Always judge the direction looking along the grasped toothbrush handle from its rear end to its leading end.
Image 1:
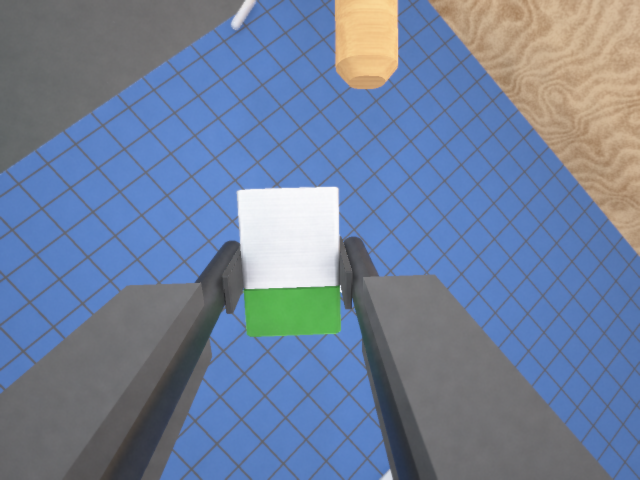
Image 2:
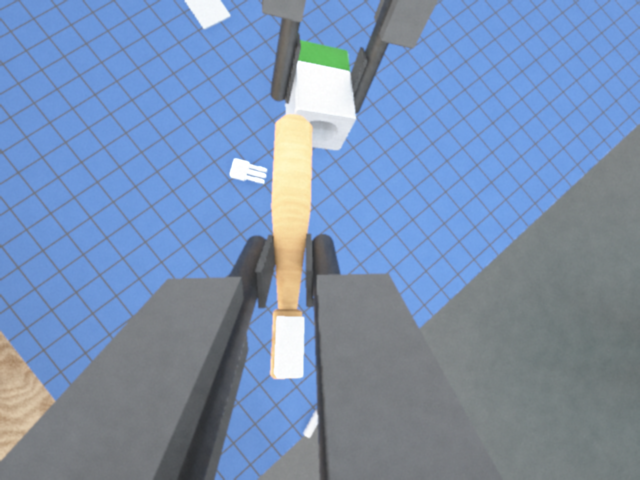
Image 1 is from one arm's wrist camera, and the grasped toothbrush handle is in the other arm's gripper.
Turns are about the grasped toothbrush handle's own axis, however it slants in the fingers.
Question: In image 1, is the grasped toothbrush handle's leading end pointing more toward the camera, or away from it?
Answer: toward

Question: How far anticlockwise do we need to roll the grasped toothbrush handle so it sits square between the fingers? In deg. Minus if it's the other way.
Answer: +13
